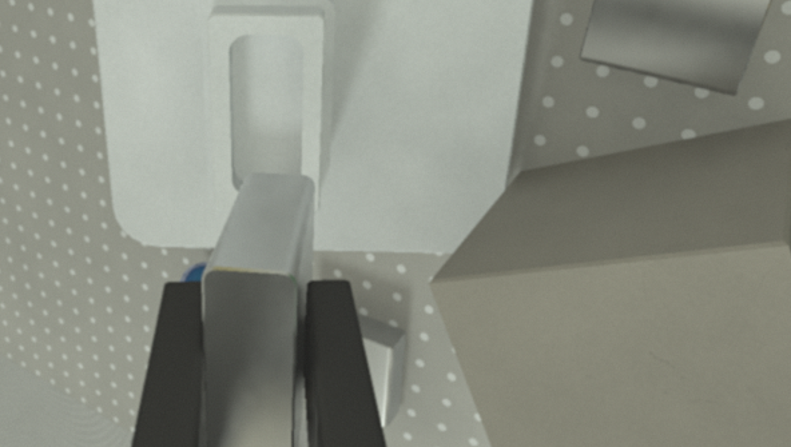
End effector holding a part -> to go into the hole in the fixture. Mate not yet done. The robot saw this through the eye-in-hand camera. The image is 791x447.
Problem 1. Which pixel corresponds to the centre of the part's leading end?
[278, 268]

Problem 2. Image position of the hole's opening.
[266, 119]

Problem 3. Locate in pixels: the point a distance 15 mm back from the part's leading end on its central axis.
[265, 320]

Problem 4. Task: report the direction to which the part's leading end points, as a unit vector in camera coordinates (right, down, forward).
[0.13, -0.32, 0.94]

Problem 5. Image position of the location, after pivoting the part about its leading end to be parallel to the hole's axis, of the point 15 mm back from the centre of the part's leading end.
[274, 330]

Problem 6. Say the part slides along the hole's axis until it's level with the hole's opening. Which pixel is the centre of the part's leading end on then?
[284, 151]

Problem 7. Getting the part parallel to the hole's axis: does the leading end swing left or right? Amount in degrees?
5 degrees left

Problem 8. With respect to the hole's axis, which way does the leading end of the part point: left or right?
right

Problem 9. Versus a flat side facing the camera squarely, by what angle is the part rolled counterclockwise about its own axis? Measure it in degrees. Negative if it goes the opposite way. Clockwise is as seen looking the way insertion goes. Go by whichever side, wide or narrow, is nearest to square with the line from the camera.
11

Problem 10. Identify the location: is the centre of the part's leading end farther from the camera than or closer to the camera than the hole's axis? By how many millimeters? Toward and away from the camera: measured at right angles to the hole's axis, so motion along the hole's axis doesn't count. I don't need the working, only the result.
7 mm farther

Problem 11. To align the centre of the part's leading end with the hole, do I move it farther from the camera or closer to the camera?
closer

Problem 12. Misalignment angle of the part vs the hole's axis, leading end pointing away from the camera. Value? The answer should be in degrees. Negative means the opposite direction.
5

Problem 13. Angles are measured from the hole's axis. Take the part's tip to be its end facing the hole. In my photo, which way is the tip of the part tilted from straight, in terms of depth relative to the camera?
Away from the camera

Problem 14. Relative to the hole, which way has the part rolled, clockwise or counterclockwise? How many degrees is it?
0 degrees
